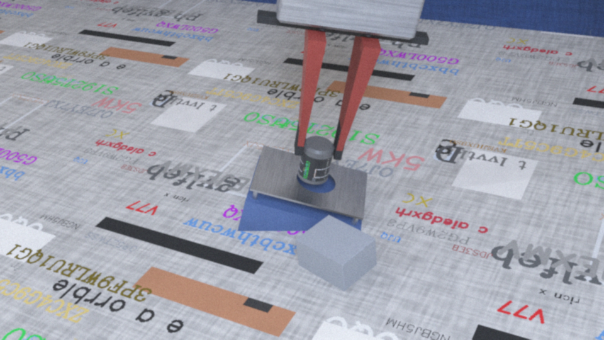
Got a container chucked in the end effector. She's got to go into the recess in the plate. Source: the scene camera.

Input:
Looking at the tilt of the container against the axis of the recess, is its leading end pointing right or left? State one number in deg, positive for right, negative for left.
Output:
4

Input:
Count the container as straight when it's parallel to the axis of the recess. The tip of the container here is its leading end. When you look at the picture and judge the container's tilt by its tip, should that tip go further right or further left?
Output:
The tip should go further left.

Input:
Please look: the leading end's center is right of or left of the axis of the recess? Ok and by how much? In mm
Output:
left, 4.0 mm

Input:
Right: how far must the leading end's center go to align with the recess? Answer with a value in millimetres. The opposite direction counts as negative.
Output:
4.0

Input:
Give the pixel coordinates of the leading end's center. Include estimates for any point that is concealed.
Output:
[312, 176]

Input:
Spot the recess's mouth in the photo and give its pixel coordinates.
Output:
[316, 180]

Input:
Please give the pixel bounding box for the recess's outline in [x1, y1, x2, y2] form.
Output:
[296, 167, 335, 193]

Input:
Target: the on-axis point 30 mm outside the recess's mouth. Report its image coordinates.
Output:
[324, 152]

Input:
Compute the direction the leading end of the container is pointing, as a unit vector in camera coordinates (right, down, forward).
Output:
[-0.16, 0.80, 0.58]

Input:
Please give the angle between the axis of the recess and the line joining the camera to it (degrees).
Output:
54°

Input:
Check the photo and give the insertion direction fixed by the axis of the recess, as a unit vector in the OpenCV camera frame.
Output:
[-0.22, 0.79, 0.57]

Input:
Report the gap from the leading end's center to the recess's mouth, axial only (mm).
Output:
2.1 mm

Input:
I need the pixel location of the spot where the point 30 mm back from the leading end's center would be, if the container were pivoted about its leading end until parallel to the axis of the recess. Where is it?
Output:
[320, 148]

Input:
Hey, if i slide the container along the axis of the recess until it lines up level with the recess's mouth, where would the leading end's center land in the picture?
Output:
[311, 178]
